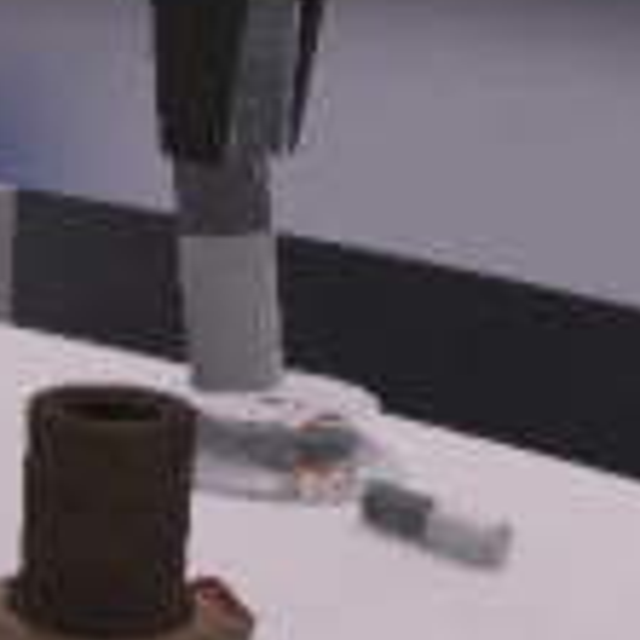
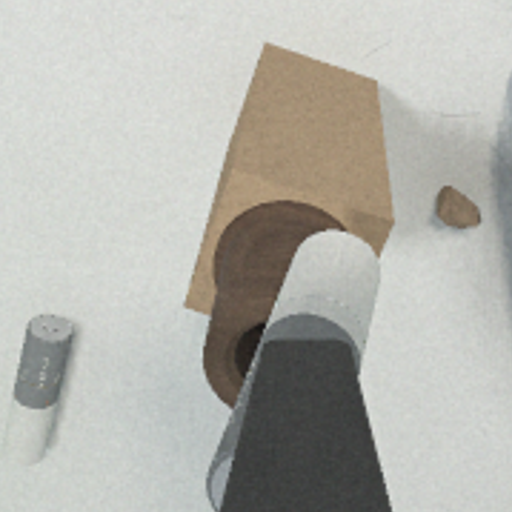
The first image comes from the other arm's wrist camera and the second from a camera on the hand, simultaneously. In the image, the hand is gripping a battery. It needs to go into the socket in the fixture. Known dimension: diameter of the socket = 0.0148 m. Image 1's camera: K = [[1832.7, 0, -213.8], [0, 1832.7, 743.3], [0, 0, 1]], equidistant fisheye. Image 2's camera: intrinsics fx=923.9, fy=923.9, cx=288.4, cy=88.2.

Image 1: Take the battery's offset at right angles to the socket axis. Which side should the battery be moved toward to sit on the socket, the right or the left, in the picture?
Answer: left
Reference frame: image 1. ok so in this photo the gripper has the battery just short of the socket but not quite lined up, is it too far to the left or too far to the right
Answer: too far to the right
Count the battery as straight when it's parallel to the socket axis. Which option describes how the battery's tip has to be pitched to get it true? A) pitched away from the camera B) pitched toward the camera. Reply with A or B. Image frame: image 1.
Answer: A
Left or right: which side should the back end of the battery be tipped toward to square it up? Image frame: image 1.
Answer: Right
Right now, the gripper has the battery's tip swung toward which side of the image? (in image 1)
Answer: Right
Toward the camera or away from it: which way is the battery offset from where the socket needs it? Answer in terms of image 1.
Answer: Away
